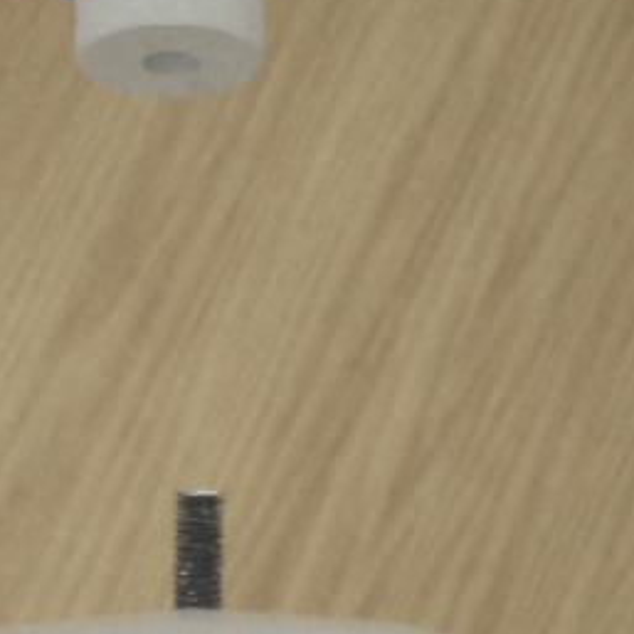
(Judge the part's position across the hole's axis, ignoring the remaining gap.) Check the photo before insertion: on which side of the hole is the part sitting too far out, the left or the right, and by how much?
The right, 3 mm
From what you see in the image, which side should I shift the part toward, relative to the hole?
The left
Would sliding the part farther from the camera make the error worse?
No
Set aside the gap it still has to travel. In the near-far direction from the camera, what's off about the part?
It's too near the camera.
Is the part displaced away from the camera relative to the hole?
No
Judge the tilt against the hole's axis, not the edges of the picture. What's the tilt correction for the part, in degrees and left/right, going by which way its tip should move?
2° left
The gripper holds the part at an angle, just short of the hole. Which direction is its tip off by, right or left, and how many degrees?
Right, 2 degrees
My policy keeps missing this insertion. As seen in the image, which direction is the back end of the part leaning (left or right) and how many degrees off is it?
Left, 2 degrees
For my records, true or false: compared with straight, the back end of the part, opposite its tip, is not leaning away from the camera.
False
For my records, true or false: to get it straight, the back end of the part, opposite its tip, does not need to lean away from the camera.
True
